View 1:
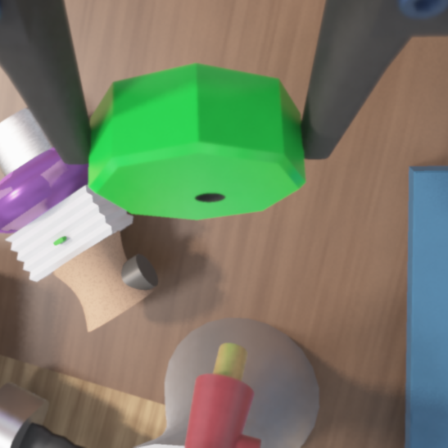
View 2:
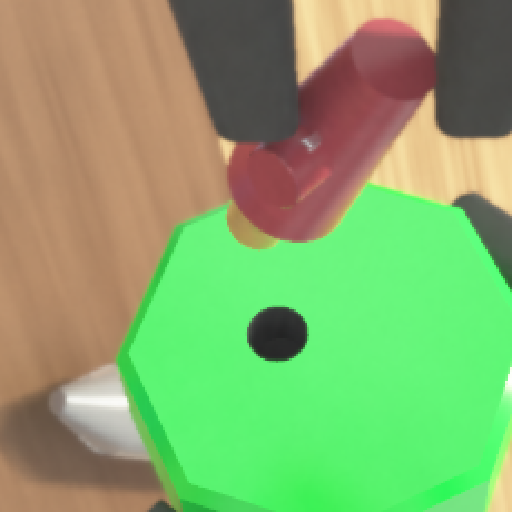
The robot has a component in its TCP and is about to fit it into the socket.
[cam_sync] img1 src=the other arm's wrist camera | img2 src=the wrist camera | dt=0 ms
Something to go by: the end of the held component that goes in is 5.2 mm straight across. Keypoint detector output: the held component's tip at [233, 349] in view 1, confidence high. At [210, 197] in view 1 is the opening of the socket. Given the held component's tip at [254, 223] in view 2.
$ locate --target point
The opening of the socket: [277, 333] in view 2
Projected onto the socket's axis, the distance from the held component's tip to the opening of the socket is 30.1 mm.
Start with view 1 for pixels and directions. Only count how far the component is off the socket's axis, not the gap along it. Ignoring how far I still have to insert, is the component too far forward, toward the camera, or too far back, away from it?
It's too far forward.
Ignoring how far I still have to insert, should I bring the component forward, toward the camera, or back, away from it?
I should bring it back.
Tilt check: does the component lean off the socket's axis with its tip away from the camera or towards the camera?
away
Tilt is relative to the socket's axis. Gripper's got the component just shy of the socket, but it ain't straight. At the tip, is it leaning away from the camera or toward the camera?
Away
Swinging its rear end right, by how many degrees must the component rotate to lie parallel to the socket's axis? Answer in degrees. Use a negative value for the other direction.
14.6
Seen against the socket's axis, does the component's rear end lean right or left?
left
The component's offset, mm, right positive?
3.5 mm
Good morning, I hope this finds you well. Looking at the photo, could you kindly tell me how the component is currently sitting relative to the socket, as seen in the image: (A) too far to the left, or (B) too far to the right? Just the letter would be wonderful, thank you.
B
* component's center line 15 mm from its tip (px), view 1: [215, 429]
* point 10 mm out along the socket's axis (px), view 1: [211, 246]
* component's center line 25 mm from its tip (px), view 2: [379, 77]
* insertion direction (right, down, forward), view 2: [0.00, 0.49, 0.87]
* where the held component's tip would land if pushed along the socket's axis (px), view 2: [269, 369]
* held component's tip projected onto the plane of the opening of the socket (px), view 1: [227, 194]
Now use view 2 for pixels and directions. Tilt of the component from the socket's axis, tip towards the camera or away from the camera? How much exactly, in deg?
away, 3.5°
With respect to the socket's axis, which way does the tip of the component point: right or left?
left
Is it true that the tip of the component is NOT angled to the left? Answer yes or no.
no
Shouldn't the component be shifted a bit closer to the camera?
No
